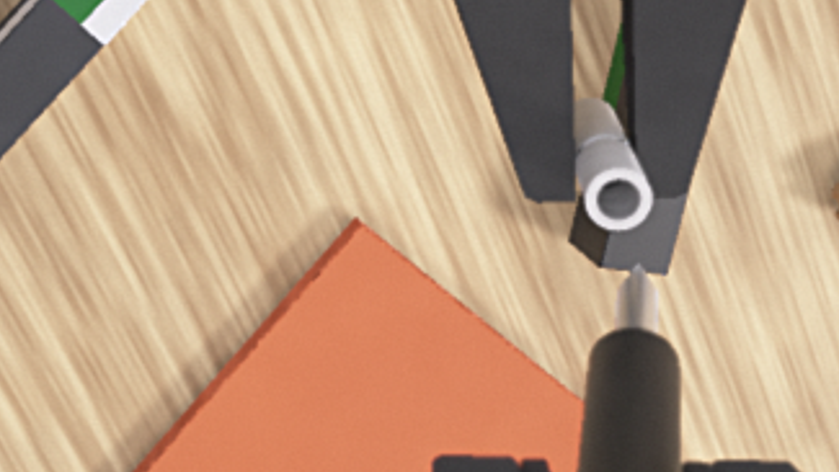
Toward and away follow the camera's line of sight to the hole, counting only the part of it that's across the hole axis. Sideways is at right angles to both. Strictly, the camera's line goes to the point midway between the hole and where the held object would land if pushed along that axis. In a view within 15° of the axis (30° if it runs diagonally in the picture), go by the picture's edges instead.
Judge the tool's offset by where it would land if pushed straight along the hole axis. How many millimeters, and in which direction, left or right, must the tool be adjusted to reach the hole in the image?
0.7 mm, right

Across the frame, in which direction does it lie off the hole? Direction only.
left

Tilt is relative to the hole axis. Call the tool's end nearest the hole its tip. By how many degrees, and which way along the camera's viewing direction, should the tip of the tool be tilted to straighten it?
3.5° away from the camera

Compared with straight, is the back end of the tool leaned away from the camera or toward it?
Away from the camera

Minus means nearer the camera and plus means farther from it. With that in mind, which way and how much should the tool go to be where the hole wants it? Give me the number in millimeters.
-1.5 mm

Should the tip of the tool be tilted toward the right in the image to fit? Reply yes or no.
no

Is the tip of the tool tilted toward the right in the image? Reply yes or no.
yes

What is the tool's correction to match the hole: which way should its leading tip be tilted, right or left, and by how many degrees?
Left, 10.5 degrees
